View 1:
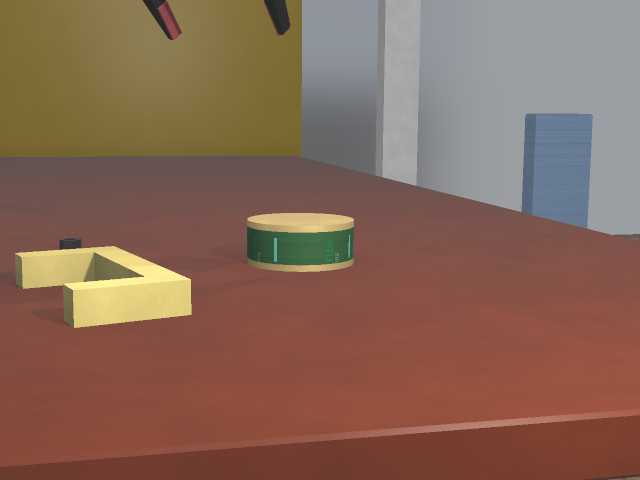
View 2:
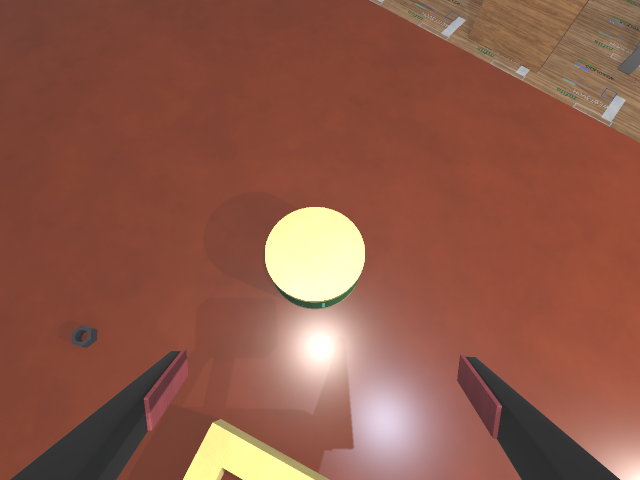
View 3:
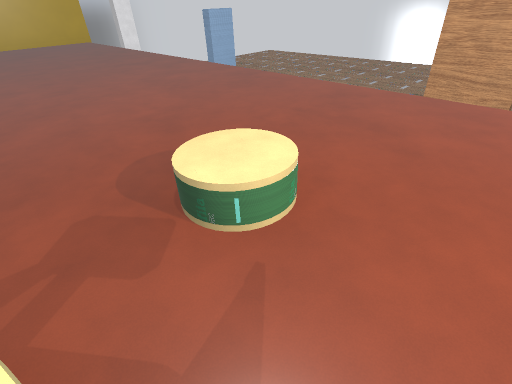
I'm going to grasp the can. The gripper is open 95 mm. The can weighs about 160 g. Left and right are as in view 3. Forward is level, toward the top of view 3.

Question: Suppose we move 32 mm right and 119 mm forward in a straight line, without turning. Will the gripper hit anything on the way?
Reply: No.
